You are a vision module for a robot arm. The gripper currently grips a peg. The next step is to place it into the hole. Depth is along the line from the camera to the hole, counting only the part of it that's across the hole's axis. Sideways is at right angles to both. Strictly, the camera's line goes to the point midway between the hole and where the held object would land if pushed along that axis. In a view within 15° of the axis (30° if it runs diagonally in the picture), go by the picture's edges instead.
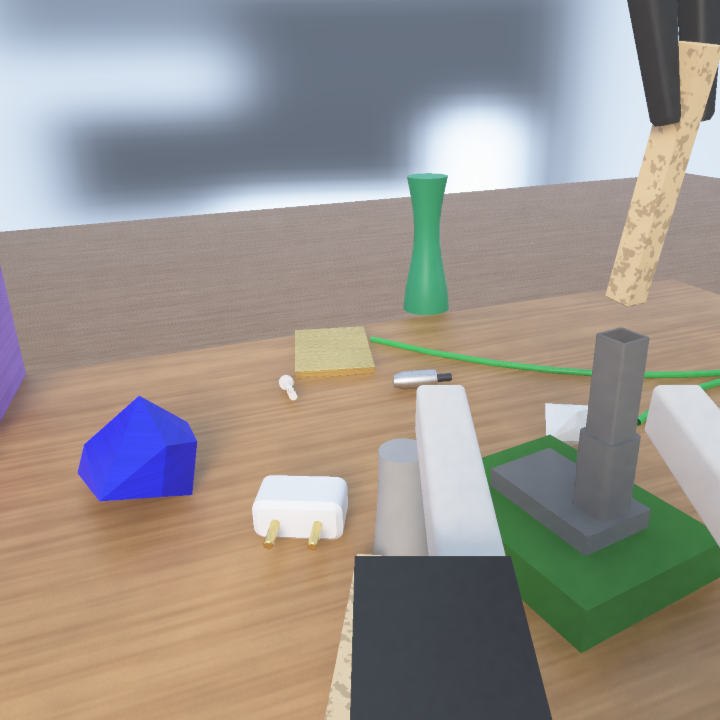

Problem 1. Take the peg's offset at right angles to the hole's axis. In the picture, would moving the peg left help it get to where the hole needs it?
No
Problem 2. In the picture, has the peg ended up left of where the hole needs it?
Yes
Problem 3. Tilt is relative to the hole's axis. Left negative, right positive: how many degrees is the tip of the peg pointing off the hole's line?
-8°
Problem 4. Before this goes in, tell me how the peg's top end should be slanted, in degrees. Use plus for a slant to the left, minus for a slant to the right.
+8°
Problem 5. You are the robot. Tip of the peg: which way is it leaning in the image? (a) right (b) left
b
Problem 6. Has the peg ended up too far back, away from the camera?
Yes
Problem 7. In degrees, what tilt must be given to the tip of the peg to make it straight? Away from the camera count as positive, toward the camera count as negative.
-3°
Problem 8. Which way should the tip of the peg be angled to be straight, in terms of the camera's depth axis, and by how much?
Toward the camera, 3°
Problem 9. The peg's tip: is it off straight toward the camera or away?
Away, by 3°.
